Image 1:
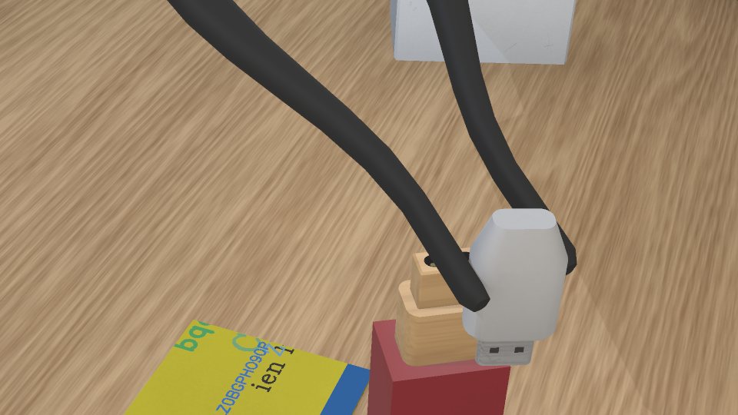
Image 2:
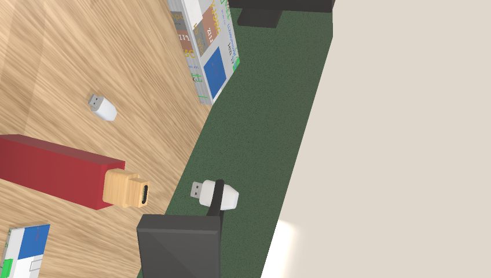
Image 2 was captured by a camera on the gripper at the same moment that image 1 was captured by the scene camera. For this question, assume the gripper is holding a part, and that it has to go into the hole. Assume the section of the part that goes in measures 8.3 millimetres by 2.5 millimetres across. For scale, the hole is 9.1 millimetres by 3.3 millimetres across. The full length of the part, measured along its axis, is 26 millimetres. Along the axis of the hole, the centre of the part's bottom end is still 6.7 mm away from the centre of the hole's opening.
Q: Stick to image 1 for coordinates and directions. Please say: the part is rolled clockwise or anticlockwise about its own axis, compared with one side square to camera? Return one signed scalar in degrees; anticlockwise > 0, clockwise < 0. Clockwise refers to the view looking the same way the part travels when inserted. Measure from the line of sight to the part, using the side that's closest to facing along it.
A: 15

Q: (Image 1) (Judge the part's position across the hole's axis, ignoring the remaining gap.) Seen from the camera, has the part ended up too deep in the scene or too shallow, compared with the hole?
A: Too shallow

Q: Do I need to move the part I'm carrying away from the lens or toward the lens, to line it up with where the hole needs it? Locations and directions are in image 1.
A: I need to move it away from the lens.

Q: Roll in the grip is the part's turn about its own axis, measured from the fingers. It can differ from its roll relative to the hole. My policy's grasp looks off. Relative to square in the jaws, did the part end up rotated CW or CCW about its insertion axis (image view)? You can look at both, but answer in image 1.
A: CW

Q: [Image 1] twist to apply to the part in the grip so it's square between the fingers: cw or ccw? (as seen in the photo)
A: ccw

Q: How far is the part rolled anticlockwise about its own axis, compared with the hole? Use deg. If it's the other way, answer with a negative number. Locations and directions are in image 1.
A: -8

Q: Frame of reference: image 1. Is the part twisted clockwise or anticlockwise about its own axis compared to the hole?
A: clockwise
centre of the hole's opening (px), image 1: (449, 259)
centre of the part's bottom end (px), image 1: (502, 360)
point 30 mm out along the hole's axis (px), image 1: (465, 110)
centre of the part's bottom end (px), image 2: (192, 188)
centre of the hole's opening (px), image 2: (144, 194)
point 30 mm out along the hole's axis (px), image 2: (201, 210)
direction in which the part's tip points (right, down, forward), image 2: [-0.92, -0.18, 0.35]
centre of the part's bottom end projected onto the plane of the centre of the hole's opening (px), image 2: (181, 186)
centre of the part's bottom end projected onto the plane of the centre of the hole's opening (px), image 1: (497, 393)
